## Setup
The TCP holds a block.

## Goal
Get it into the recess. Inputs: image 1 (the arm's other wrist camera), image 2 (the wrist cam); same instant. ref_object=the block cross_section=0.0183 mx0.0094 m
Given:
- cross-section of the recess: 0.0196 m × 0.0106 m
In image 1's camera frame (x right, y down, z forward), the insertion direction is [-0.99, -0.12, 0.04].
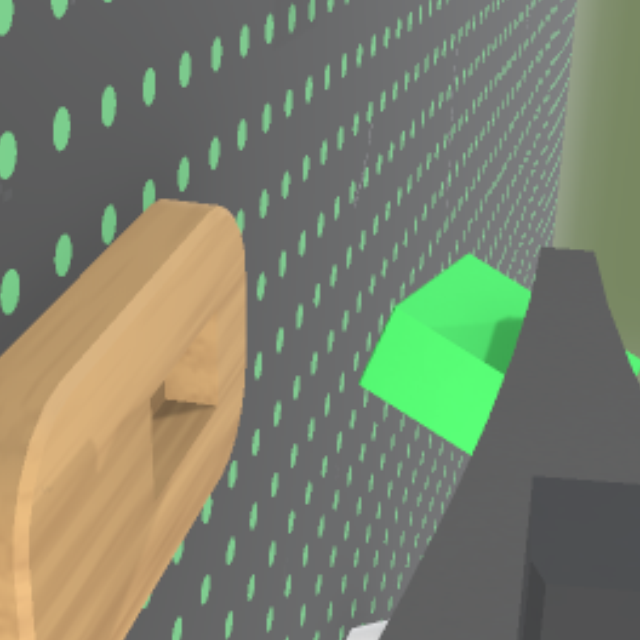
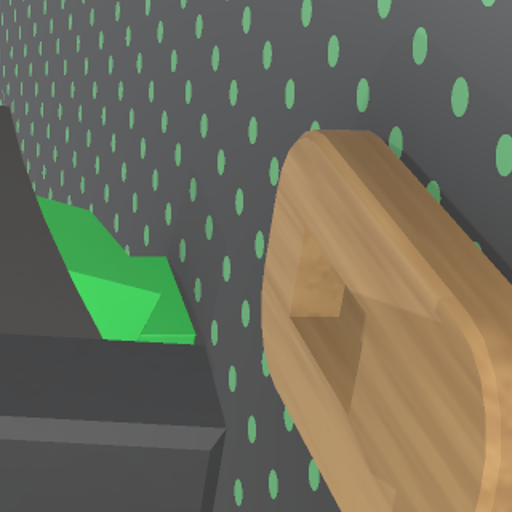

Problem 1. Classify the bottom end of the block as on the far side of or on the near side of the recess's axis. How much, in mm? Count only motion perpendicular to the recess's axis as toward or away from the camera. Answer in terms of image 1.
Far side, 11.3 mm
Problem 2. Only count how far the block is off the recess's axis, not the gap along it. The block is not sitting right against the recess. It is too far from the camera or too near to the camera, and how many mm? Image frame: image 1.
Too far from the camera, by 11.3 mm.
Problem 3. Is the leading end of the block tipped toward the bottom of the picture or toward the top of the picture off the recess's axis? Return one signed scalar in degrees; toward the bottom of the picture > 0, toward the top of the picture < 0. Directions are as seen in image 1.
-24.8
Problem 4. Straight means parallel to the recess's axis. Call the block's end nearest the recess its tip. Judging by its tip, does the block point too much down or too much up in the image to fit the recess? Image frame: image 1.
up
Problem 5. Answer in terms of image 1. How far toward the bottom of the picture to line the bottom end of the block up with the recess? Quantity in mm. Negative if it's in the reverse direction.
11.1
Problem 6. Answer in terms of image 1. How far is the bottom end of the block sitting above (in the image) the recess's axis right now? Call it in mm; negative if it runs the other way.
11.1
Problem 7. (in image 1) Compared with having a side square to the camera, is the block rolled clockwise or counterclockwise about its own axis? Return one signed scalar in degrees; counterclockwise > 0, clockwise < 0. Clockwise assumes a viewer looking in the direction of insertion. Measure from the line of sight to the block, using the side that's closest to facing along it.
28.6
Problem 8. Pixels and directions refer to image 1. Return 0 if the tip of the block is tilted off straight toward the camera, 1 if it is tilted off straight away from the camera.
1
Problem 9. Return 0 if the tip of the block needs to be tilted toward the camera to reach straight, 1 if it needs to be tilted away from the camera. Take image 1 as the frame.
0
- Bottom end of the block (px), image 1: x=414, y=315
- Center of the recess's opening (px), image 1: x=186, y=402
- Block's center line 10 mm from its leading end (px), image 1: x=497, y=367
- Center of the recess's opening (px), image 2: x=325, y=316
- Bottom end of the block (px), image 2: x=106, y=288
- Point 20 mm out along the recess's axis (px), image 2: x=126, y=316
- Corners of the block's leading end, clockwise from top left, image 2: x=92, y=211, x=163, y=294, x=122, y=371, x=56, y=283
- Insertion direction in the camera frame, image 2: [0.99, 0.01, 0.13]
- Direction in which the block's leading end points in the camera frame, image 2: [0.85, 0.21, 0.49]
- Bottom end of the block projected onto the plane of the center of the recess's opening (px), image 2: x=276, y=289
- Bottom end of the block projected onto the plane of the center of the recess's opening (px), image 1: x=232, y=293
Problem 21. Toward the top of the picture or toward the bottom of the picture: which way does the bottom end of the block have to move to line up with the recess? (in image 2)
Down
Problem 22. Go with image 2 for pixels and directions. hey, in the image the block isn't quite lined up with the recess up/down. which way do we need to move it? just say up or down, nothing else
down
